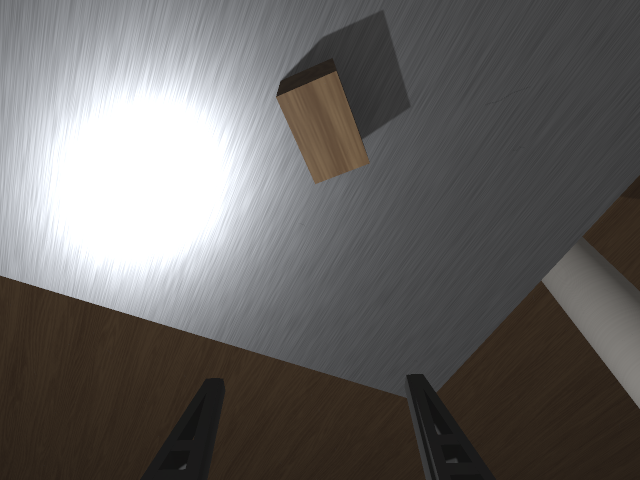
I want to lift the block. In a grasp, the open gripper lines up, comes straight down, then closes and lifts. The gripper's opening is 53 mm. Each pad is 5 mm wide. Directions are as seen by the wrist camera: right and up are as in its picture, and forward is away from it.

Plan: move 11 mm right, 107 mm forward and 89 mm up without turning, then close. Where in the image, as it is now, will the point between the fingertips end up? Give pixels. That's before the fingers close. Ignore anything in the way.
(337, 153)

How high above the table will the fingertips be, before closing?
24 mm

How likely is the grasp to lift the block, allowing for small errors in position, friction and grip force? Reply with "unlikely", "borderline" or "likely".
borderline

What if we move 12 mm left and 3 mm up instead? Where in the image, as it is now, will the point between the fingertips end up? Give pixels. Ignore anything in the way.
(274, 372)

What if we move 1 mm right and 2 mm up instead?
(319, 376)
